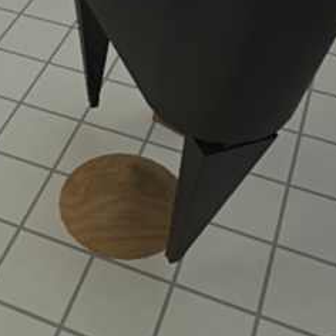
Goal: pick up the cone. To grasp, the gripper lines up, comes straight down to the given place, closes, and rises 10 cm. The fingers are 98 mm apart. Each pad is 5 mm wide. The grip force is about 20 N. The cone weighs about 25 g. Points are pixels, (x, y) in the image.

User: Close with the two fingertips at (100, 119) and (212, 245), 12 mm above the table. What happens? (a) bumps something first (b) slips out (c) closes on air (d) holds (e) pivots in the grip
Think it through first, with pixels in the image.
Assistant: Way in: clear.
The fingers overlap it by 8 mm from their tips.
They meet a corner or a slope.
That's too steep for friction to hold.
Answer: b
